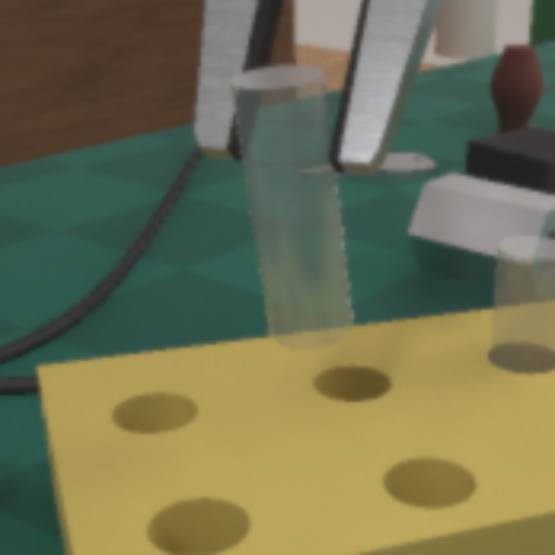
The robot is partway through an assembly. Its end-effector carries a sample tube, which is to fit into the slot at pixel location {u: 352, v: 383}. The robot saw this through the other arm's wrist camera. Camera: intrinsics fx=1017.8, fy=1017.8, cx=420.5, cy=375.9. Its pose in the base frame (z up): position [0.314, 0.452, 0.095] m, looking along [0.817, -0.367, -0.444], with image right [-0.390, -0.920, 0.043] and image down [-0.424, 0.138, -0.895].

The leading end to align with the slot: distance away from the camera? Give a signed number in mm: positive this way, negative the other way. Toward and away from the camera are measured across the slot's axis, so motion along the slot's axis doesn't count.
13

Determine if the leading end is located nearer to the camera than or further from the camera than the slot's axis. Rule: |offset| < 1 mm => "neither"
Nearer

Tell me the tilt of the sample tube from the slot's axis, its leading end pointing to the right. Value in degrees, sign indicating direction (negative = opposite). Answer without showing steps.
7

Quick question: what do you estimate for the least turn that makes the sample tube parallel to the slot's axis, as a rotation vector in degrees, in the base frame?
[7, 1, 0]

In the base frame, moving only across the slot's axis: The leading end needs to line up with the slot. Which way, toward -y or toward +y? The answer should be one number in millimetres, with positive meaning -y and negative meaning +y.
10

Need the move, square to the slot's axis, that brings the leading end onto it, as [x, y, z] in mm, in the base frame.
[10.4, -10.2, 0.0]

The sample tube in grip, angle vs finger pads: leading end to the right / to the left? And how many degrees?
Right, 6°

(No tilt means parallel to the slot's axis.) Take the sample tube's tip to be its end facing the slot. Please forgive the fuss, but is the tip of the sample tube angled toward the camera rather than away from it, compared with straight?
No

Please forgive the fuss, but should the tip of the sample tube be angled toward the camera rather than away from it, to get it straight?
Yes

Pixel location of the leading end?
(312, 331)

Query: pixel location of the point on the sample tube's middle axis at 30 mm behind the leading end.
(285, 133)

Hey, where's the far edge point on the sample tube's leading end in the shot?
(312, 315)

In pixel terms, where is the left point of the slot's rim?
(312, 382)

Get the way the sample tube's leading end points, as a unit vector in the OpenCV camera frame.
[0.07, 0.86, 0.50]

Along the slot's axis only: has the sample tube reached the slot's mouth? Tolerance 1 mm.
No

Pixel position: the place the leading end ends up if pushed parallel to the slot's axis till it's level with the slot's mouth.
(312, 421)

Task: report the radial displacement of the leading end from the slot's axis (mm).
15 mm
